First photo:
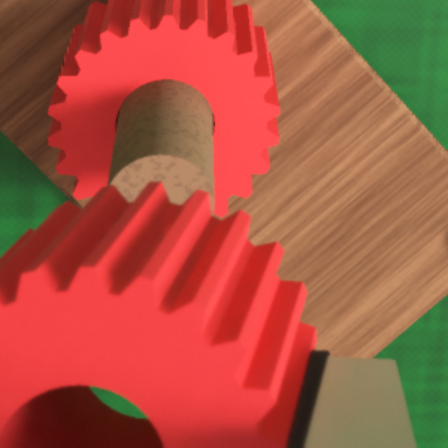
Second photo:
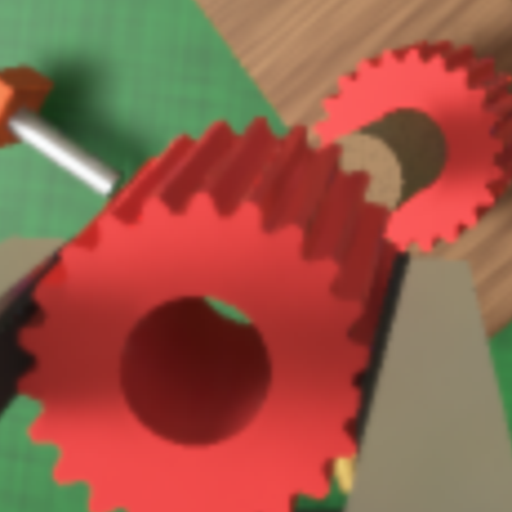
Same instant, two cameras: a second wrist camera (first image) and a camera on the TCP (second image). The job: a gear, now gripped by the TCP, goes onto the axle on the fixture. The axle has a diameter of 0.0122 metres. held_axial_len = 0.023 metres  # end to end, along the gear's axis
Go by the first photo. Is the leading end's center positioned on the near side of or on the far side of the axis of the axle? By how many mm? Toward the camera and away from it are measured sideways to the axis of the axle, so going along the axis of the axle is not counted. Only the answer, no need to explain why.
1.9 mm to the near side
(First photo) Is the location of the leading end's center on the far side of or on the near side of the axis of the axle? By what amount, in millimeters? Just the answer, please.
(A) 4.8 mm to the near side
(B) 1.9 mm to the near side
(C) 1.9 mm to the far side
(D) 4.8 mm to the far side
B
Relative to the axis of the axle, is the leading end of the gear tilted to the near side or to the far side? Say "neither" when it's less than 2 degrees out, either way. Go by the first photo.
far side
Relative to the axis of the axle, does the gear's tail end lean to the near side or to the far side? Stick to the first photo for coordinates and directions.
near side
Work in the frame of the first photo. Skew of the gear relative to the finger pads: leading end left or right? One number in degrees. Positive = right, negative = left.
0
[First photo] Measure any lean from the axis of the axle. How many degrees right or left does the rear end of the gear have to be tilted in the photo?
11° right.
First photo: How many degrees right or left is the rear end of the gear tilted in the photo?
11° left.
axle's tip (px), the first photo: (159, 206)
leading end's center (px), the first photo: (148, 348)
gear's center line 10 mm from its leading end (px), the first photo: (122, 395)
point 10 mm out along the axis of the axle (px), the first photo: (156, 245)
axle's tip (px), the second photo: (356, 181)
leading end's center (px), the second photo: (254, 261)
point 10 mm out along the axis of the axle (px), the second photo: (332, 196)
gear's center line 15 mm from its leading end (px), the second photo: (218, 328)
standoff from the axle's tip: 34.4 mm
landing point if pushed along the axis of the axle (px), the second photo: (355, 195)
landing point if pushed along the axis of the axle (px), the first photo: (160, 190)
